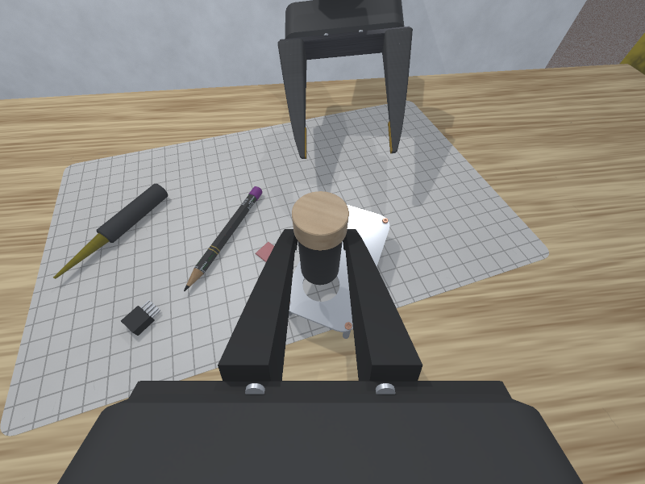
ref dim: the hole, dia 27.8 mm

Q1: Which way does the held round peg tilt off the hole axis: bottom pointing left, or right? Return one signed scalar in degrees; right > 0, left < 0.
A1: 0
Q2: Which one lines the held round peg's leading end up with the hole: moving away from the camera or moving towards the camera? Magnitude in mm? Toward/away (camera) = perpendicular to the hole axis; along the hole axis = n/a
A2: Away, 0.3 mm
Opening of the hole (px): (321, 284)
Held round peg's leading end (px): (320, 267)
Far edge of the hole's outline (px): (321, 267)
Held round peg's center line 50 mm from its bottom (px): (320, 221)
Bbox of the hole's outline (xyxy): [302, 267, 339, 301]
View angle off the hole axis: 26°
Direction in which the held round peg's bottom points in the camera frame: [0.00, 0.56, 0.83]
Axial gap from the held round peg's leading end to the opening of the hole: 26.0 mm
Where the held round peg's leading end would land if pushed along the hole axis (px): (319, 284)
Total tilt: 0°
